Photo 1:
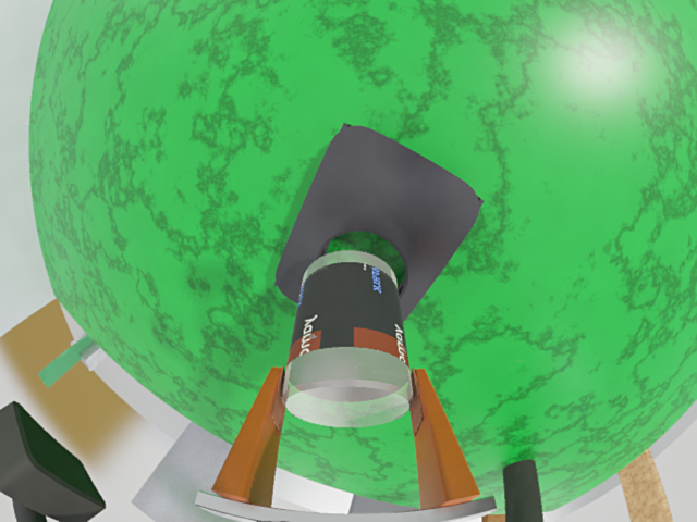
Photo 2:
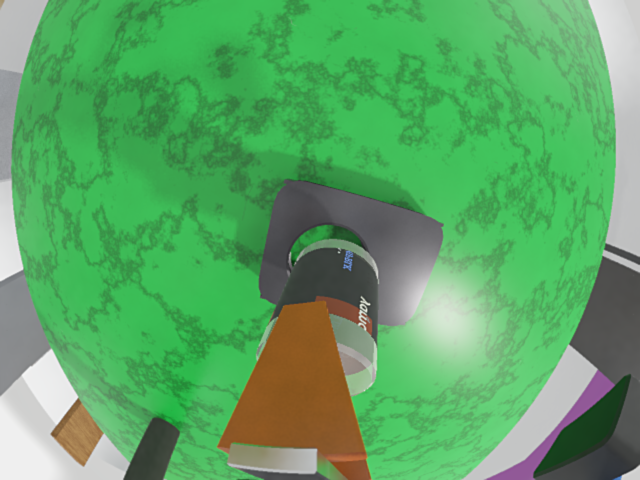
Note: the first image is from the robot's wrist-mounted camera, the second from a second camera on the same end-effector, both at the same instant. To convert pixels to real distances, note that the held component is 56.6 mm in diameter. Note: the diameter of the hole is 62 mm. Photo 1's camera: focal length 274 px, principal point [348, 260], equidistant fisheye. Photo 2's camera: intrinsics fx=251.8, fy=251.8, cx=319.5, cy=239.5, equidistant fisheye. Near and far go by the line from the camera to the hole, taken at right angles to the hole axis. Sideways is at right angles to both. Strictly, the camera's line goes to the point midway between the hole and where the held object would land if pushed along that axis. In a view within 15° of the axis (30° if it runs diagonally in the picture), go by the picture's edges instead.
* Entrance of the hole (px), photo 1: [360, 274]
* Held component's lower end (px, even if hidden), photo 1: [349, 285]
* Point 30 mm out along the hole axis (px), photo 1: [350, 296]
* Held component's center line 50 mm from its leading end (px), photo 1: [348, 357]
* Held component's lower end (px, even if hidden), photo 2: [336, 273]
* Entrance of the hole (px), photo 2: [328, 264]
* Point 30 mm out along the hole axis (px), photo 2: [331, 280]
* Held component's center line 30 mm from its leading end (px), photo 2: [329, 304]
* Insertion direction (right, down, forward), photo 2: [-0.04, -0.26, 0.96]
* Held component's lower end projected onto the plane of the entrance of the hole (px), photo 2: [333, 261]
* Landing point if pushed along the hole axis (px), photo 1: [357, 269]
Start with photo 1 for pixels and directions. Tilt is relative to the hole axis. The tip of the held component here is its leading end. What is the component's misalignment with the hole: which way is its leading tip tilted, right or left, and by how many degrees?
Left, 17 degrees
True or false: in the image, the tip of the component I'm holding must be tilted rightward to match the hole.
True
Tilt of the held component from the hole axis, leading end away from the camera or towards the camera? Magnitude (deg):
Towards, 10°
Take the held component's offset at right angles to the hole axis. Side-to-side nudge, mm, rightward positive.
3.3 mm
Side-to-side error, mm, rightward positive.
-3.3 mm
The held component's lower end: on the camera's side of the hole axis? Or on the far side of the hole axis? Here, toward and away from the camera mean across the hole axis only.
Camera's side
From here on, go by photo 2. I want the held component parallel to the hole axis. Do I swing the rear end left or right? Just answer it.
Right
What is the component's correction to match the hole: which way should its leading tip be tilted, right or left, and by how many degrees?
Left, 16 degrees
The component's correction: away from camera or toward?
Away from the camera.
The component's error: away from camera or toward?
Toward the camera.
